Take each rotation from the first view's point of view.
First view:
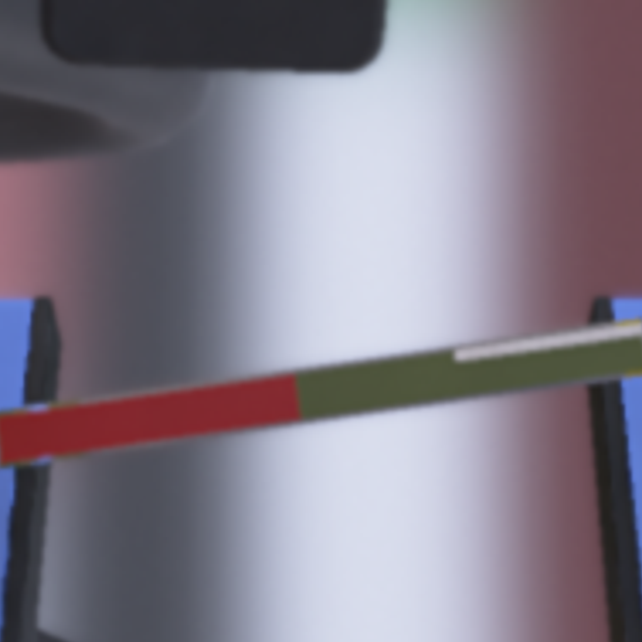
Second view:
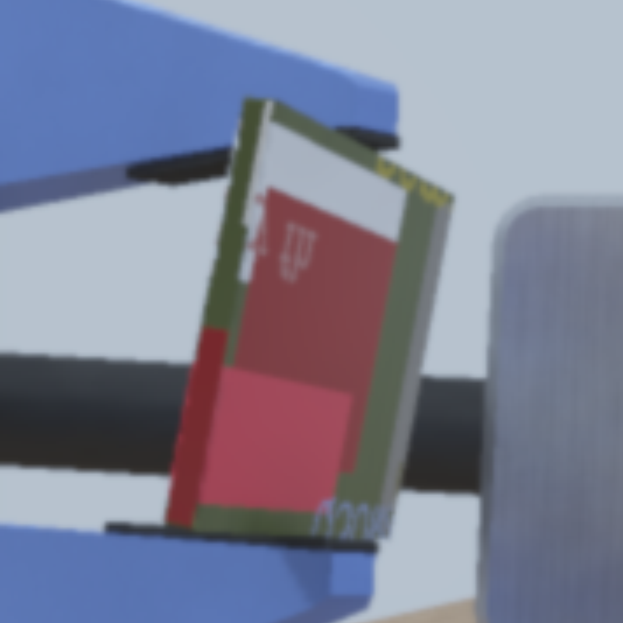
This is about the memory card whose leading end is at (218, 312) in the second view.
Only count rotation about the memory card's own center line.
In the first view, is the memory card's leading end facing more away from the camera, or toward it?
away
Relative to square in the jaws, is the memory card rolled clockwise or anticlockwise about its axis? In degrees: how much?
anticlockwise, 8.2°
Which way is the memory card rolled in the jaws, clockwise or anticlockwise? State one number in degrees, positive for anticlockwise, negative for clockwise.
8.2
